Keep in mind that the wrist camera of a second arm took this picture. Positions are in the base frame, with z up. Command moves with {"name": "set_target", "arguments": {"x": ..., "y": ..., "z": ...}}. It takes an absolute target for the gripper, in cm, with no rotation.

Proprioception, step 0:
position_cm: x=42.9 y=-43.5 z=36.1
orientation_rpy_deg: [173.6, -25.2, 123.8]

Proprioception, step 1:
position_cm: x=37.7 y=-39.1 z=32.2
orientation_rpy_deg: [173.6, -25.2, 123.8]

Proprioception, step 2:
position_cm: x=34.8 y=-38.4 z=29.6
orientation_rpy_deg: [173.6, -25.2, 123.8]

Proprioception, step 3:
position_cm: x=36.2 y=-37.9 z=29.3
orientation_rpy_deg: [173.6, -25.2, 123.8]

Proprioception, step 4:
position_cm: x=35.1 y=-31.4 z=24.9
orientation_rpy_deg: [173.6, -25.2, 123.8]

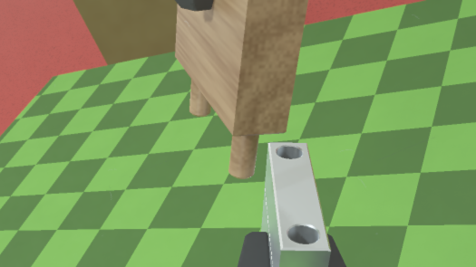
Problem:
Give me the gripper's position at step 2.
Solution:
x=34.8 y=-38.4 z=29.6
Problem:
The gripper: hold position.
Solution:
{"name": "set_target", "arguments": {"x": 35.1, "y": -31.4, "z": 24.9}}
